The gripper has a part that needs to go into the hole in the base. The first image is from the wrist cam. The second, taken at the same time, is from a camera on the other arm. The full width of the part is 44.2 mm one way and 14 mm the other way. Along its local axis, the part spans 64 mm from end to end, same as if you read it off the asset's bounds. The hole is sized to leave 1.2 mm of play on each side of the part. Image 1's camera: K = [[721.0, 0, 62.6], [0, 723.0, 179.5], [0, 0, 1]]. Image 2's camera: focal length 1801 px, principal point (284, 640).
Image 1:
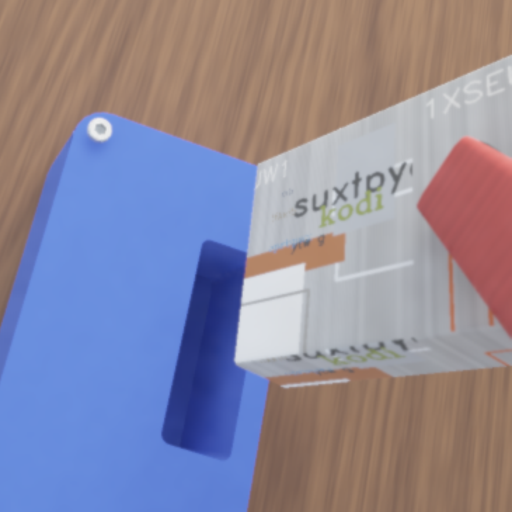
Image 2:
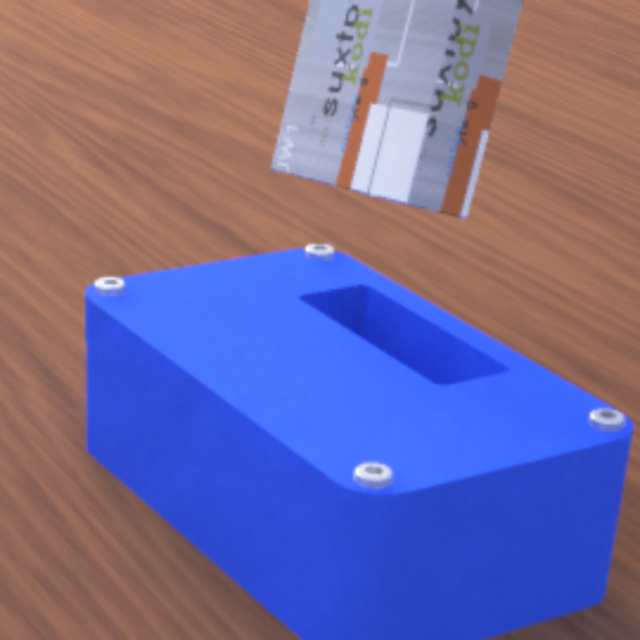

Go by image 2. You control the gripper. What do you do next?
Tilt the part's tail end 9 degrees left and 17 degrees toward the camera, pivoting on its leading end. Shift the part 8.6 mm right and 10.6 mm toward the camera. Then push it straight in.
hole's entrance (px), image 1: (215, 345)
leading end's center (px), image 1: (270, 269)
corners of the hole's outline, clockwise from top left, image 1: (203, 237), (266, 259), (229, 463), (159, 441)
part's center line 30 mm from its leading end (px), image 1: (405, 233)
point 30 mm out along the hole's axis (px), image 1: (282, 332)
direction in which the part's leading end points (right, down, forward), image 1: [-0.53, 0.30, 0.79]
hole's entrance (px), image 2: (400, 332)
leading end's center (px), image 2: (364, 193)
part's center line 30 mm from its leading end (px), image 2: (406, 24)
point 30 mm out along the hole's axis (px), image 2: (415, 170)
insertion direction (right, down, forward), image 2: [-0.05, 0.85, 0.52]
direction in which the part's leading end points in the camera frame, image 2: [-0.24, 0.94, 0.25]
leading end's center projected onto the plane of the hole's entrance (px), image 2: (355, 307)
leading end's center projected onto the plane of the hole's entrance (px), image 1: (224, 286)
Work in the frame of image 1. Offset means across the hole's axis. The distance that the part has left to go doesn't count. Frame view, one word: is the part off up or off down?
up
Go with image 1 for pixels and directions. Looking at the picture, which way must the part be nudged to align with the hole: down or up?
Down
